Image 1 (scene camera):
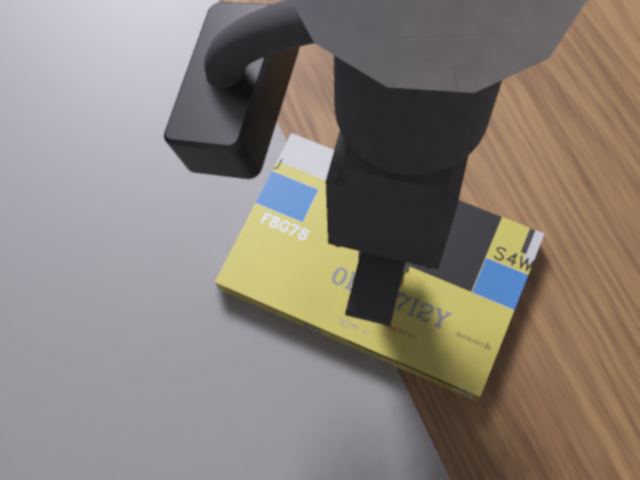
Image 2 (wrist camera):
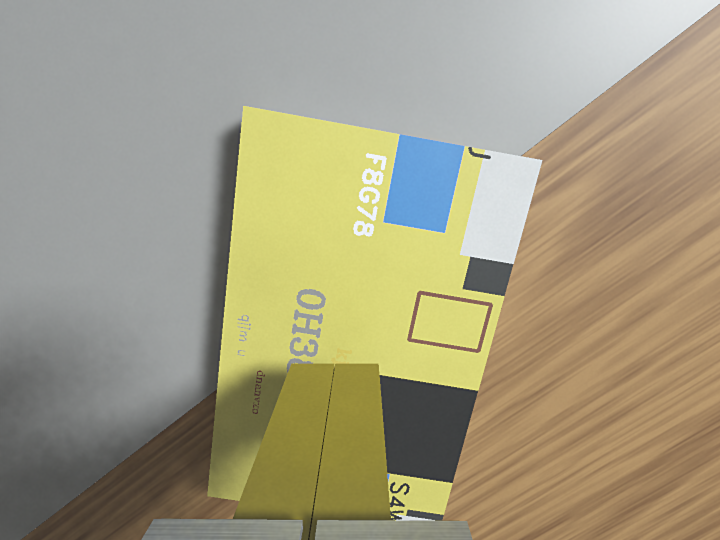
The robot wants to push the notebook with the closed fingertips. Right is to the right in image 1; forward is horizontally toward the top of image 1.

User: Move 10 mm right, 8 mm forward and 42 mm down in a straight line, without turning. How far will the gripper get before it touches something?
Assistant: About 19 mm
